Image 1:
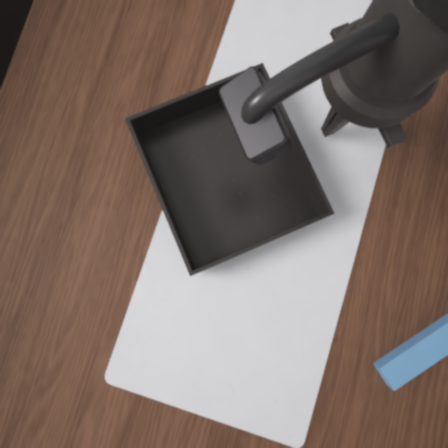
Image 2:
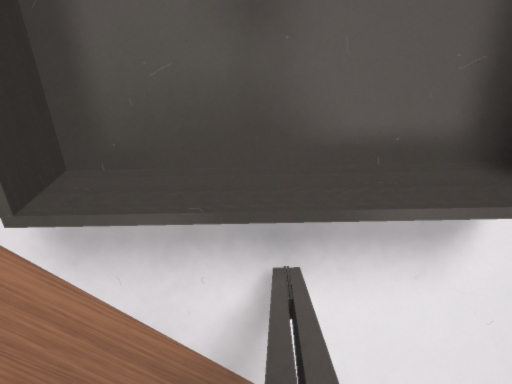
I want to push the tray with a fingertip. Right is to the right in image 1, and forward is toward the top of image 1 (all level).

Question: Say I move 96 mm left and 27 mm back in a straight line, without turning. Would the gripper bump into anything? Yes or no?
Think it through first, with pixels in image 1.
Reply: Path of the gripper's tip: [326, 131] to [242, 155]
Height above the table: 6 mm to 6 mm
After 37 mm, a finger hits the tray at [296, 132].
Answer: Yes
